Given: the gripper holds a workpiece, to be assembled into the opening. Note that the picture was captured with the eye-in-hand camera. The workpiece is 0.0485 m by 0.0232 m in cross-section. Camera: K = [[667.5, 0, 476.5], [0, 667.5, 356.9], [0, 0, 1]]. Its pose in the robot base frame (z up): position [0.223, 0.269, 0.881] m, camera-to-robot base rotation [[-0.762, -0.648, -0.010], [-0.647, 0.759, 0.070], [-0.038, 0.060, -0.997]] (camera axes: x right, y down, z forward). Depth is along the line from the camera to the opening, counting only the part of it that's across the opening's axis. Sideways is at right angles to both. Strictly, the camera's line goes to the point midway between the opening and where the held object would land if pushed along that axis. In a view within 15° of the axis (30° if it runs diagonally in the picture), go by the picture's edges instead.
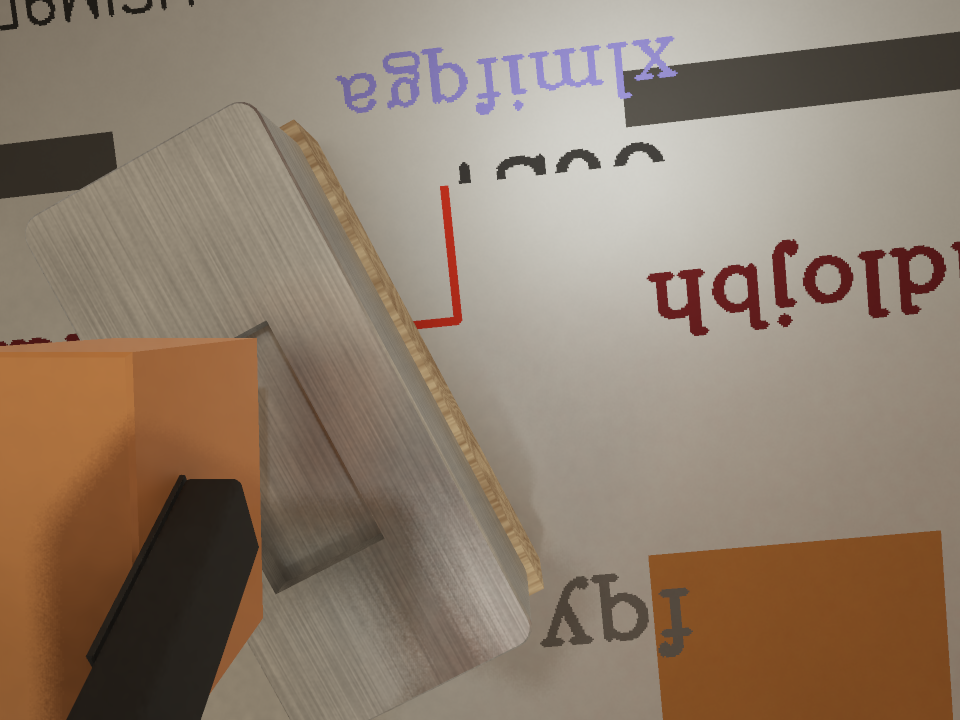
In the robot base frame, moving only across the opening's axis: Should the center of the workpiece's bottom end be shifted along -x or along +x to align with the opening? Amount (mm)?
4.7 mm -x

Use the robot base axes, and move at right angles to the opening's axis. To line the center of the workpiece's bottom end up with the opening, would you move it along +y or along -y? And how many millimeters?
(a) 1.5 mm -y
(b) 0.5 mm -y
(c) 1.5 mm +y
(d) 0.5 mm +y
a

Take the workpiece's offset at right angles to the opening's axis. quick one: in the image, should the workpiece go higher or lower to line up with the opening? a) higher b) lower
b

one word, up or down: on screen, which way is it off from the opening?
up

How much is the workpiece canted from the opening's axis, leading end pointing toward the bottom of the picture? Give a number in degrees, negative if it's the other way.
-1

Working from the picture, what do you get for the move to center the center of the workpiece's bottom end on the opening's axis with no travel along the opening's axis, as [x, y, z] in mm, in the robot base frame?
[-4.7, -1.5, 0.0]
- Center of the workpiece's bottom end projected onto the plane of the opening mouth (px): (249, 449)

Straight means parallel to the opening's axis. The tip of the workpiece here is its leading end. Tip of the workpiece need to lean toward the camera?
Yes

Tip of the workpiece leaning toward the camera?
No
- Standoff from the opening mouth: 25.4 mm

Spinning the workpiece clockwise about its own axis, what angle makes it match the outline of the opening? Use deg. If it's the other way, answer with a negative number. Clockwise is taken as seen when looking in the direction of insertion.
-28
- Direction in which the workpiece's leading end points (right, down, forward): [0.00, -0.07, 1.00]

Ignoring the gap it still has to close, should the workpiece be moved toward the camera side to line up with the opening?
Yes
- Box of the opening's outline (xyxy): [157, 320, 384, 594]
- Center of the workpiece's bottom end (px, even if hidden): (193, 479)

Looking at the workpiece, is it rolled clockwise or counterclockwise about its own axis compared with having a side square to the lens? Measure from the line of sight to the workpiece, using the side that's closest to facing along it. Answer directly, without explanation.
Clockwise
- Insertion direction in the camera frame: [0.04, -0.06, 1.00]
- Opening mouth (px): (271, 459)
